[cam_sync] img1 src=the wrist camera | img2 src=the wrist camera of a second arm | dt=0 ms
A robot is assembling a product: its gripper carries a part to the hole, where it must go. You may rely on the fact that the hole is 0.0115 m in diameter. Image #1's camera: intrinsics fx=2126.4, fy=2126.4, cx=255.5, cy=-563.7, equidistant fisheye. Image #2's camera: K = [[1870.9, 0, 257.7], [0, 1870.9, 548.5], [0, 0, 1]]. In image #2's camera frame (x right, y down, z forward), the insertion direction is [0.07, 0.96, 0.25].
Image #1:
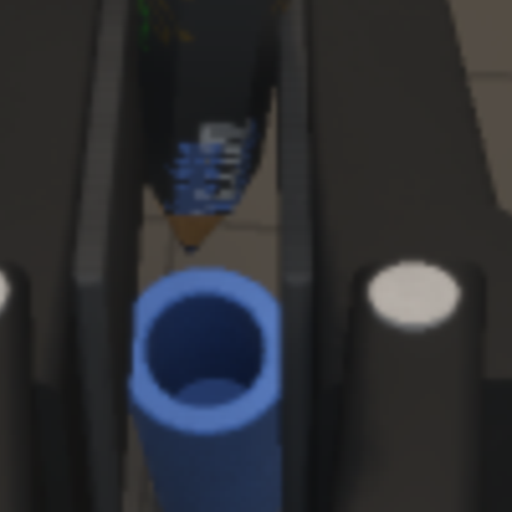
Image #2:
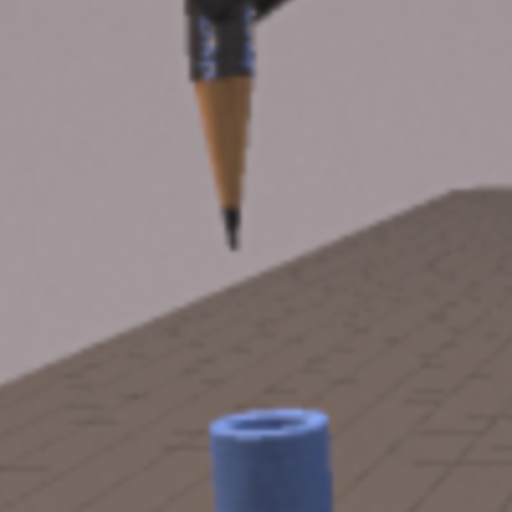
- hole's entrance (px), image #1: (204, 349)
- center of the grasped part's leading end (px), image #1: (189, 249)
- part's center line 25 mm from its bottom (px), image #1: (198, 156)
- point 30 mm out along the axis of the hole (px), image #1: (194, 264)
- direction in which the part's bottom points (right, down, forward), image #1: [-0.06, 0.62, 0.78]
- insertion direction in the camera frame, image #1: [0.01, 0.62, 0.78]
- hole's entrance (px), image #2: (268, 421)
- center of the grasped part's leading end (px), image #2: (233, 249)
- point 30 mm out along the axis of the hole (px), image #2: (252, 208)
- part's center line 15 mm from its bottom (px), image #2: (226, 139)
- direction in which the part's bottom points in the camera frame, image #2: [0.06, 0.98, 0.19]
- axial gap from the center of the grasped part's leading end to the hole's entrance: 24.6 mm
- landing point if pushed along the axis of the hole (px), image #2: (246, 423)
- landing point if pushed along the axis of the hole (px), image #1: (198, 320)
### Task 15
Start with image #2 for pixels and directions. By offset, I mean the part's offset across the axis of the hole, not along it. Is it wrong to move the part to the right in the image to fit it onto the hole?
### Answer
No
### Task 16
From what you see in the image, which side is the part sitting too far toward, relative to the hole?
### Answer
The left
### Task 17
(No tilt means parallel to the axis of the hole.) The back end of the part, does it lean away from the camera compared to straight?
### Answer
Yes
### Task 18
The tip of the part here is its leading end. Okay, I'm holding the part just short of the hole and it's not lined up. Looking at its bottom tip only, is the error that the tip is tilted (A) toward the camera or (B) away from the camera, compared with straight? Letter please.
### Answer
A
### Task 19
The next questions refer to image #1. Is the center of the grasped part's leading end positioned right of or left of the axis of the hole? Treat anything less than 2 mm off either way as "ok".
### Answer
ok
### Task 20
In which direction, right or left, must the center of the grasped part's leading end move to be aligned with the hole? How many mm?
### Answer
0.7 mm right
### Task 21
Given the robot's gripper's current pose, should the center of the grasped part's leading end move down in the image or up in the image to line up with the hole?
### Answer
down
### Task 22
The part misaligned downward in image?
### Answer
No
